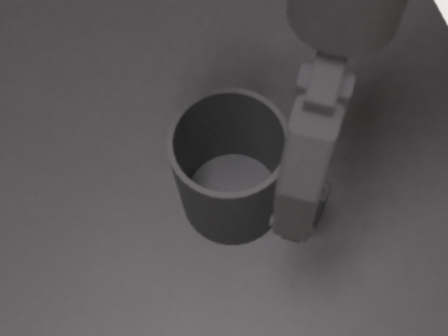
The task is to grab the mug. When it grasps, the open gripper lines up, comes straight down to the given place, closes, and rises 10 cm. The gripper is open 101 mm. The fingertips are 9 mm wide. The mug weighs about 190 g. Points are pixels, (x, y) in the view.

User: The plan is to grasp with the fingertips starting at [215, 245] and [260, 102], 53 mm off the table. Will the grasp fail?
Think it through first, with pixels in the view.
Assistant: Way in: clear.
The fingers overlap it by 34 mm from their tips.
Width at the pads: 70 mm
Once gripped, the pads press on it about 10° from head-on.
Weight: about 190 g
Center of mass: [240, 179], 0 mm horizontally from the middle of where it's gripped
The pads can hold that.
Answer: No
